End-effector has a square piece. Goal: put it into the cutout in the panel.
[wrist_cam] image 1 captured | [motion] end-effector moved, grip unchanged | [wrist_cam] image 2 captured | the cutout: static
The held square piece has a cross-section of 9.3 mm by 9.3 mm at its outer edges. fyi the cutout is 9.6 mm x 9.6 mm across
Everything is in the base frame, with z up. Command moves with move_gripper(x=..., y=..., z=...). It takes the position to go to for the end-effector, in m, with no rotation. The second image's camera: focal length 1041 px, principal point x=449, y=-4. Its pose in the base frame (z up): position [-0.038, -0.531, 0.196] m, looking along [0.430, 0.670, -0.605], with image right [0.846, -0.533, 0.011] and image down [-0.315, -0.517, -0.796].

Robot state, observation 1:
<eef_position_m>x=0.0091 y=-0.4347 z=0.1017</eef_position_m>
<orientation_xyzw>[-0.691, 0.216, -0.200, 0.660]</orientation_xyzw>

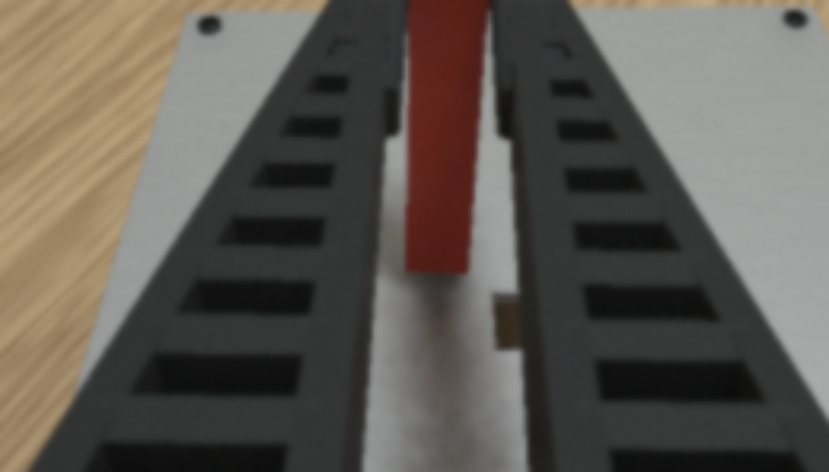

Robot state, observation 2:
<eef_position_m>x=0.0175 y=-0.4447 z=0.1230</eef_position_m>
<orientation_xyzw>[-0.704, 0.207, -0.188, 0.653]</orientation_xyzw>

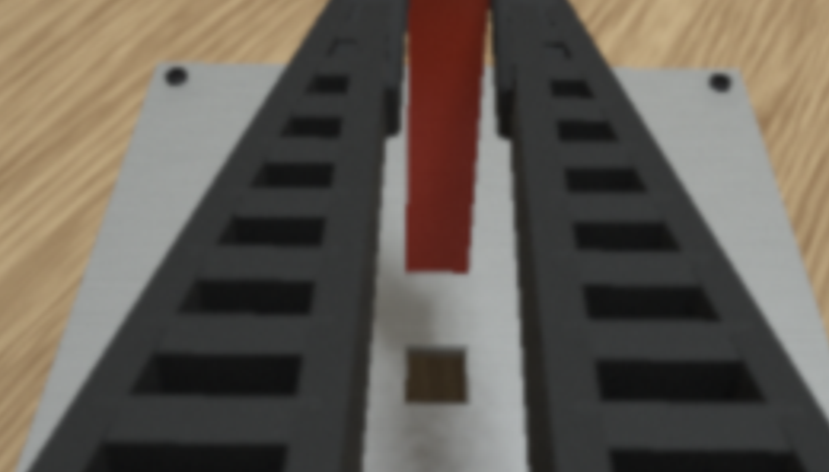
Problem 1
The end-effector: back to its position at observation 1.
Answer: move_gripper(x=0.0091, y=-0.4347, z=0.1017)
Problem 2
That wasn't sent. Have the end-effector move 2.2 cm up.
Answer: move_gripper(x=0.0175, y=-0.4447, z=0.1450)
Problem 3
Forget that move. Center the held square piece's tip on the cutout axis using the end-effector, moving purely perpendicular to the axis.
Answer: move_gripper(x=0.0150, y=-0.4486, z=0.1230)
